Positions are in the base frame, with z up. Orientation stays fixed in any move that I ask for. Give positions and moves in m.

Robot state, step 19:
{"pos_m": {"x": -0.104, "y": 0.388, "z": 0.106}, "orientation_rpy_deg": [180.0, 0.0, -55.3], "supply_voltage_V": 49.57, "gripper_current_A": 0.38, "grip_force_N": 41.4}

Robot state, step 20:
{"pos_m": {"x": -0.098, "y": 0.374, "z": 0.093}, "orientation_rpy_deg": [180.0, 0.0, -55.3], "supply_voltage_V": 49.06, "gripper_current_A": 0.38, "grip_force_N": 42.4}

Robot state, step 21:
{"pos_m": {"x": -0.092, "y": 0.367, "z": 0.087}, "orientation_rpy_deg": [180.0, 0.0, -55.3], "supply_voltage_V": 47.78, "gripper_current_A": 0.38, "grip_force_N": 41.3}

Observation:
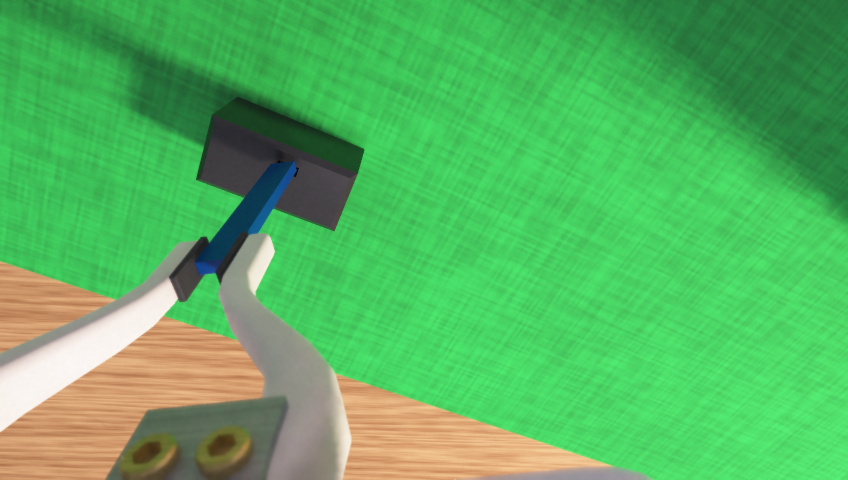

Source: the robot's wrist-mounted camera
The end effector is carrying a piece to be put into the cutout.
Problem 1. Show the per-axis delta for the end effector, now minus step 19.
{"x": 0.012, "y": -0.021, "z": -0.019}
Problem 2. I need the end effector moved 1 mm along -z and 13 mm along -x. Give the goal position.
{"x": -0.105, "y": 0.367, "z": 0.086}
